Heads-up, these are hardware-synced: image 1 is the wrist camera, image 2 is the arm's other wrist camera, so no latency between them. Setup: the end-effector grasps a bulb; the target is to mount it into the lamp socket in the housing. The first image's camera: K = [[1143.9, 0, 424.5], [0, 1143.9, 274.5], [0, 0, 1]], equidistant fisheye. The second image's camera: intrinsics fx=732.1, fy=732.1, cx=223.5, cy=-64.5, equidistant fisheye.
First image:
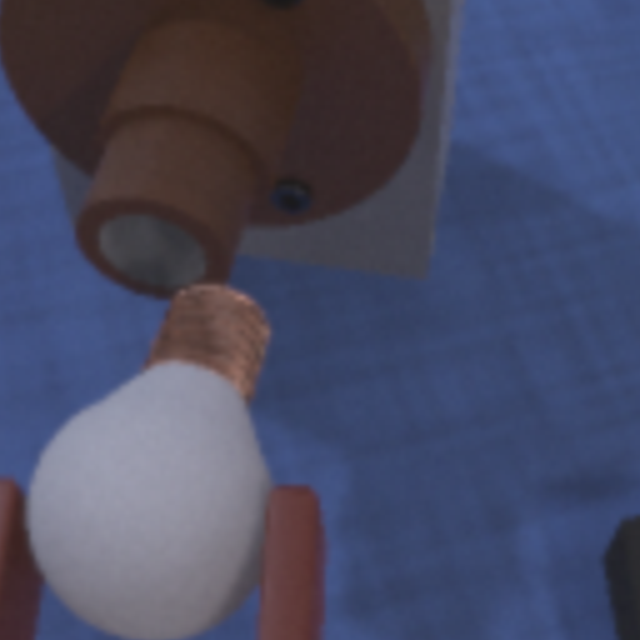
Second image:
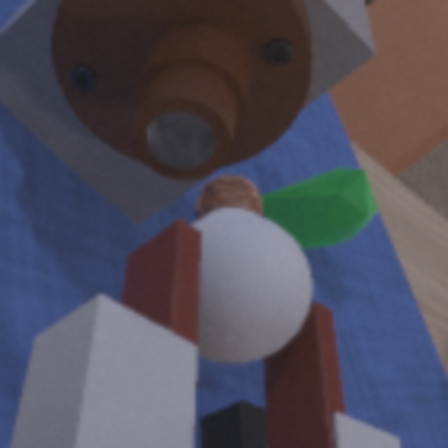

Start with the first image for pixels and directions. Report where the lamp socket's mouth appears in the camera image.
(152, 252)

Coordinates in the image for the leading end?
(219, 320)

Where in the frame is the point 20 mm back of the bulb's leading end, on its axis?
(170, 463)

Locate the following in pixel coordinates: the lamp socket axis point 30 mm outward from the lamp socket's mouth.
(79, 472)

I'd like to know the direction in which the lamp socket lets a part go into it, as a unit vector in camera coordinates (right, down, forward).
[0.13, -0.79, 0.60]

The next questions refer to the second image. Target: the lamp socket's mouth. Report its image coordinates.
(180, 140)

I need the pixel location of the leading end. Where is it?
(229, 200)

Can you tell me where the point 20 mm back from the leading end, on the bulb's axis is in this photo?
(232, 263)

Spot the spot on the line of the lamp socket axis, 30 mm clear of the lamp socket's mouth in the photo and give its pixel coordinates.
(153, 240)

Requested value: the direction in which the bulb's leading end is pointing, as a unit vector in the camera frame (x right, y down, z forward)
[-0.02, -0.19, 0.98]

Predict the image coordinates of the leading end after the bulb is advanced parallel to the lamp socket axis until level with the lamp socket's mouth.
(234, 167)

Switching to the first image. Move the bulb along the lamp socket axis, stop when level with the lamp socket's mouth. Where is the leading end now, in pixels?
(241, 245)

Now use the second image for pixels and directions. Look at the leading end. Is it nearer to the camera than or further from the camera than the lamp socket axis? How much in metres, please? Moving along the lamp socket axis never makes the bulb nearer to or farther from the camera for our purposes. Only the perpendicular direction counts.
0.0039 m further

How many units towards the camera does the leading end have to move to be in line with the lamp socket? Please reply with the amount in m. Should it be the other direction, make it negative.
0.0039

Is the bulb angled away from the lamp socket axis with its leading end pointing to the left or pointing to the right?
left

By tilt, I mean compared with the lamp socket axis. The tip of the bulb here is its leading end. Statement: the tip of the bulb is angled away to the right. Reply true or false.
false

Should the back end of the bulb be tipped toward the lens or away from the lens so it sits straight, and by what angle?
Away from the lens, 7.6°

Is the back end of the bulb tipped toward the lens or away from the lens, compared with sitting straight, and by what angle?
Toward the lens, 7.6°
